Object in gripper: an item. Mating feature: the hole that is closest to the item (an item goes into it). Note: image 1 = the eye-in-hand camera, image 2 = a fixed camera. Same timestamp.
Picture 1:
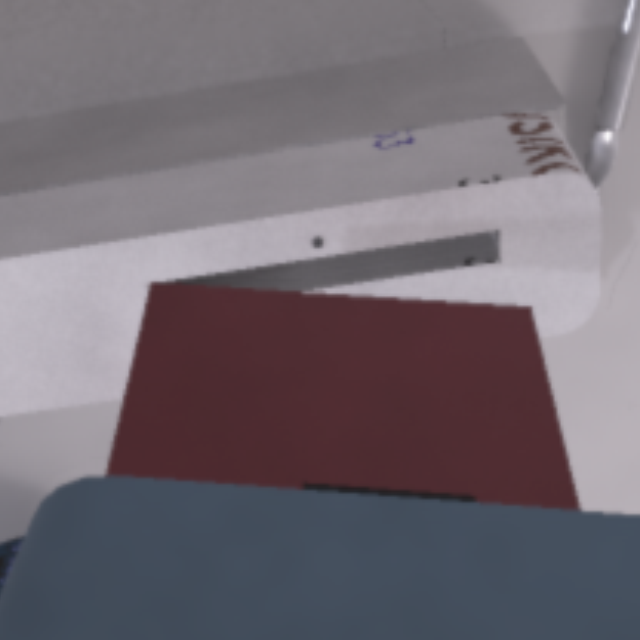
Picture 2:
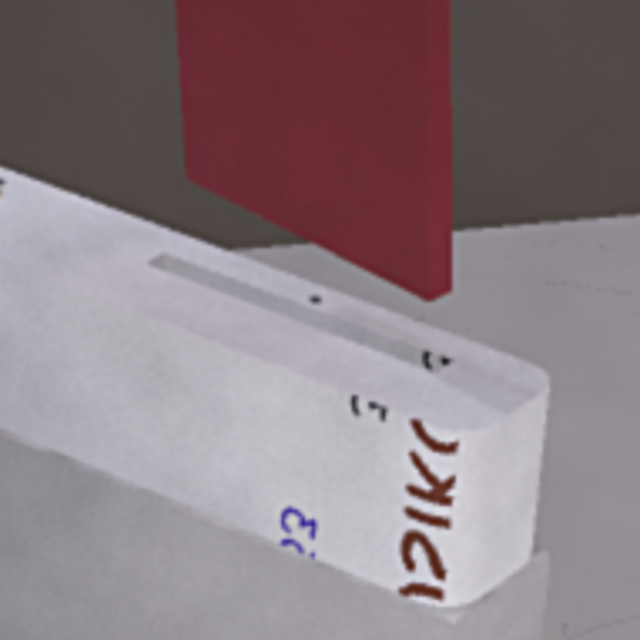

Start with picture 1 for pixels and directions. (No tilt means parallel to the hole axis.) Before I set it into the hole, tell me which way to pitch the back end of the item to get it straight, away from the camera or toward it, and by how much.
Toward the camera by 6°

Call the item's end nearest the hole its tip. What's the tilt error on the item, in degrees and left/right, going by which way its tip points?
2° right

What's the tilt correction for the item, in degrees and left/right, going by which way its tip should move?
2° left

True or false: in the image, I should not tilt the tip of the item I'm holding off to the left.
False

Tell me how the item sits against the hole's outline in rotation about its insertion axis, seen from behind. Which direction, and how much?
Clockwise, 12 degrees

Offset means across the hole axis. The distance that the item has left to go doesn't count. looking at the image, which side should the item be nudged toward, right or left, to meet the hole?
left

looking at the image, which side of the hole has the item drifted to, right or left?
right

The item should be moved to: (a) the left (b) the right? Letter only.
a
